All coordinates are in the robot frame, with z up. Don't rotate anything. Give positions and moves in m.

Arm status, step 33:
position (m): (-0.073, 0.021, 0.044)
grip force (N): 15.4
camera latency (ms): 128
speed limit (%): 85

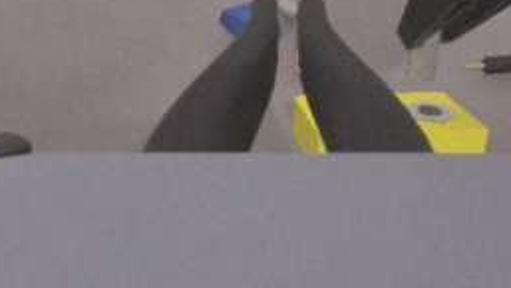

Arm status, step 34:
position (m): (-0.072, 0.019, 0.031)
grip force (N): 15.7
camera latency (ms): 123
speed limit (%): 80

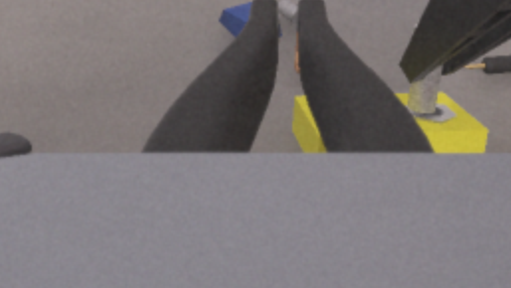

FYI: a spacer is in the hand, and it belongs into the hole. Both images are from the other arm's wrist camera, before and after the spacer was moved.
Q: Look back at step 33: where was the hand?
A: (-0.073, 0.021, 0.044)
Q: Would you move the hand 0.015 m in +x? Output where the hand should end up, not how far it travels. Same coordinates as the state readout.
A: (-0.057, 0.019, 0.031)
